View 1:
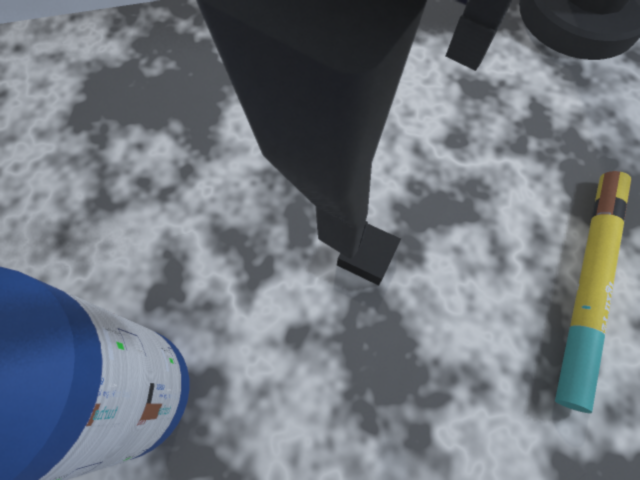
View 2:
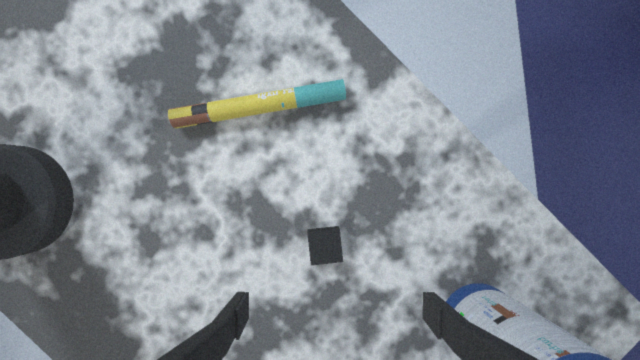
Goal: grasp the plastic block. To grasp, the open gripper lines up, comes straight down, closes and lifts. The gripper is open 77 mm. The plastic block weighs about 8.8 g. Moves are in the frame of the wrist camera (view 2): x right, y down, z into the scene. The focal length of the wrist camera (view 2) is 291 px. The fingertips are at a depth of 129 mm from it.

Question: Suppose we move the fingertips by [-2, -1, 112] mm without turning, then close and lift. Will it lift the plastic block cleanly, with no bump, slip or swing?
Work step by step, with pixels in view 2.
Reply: Open fingertips: [280, 245] and [372, 246]
Their height above the table: 5 mm
Way in: clear.
The fingers overlap it by 9 mm from their tips.
Width at the pads: 27 mm
Once gripped, the pads press on it about 5° from head-on.
Weight: about 8.8 g
Center of mass: [325, 245], 1 mm horizontally from the middle of where it's gripped
The pads can hold that.
Answer: Yes

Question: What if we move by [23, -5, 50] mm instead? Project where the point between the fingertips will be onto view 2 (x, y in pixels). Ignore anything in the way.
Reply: [368, 262]

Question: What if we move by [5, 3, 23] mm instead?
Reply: [343, 292]

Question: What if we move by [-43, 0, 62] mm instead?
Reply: [265, 264]

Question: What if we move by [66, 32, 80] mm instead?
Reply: [421, 302]

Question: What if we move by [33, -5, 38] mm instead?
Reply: [389, 267]

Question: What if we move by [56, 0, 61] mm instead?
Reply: [416, 265]
